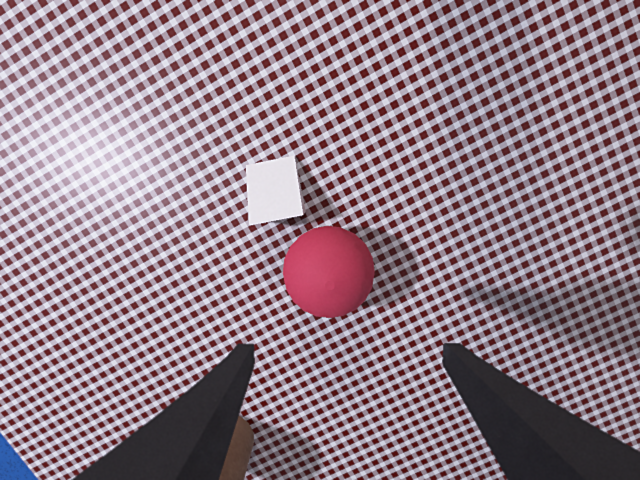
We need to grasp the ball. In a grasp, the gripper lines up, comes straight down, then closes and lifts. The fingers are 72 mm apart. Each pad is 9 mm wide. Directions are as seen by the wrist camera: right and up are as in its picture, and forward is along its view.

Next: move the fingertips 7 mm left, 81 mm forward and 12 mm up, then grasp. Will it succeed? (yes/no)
no

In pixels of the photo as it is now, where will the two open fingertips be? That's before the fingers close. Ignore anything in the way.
(270, 289) and (381, 288)

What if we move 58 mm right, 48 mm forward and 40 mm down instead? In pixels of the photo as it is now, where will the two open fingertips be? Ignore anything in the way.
(380, 393) and (514, 393)

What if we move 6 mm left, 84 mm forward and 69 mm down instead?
(272, 411) and (382, 411)

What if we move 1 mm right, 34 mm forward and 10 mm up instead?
(271, 307) and (417, 307)

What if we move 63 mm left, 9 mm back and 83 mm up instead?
(70, 128) and (273, 126)

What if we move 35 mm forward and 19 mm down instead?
(269, 365) and (414, 365)

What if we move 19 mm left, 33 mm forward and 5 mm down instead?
(230, 337) and (376, 337)

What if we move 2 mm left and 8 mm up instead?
(249, 333) and (437, 333)

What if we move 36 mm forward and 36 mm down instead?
(269, 398) and (413, 398)
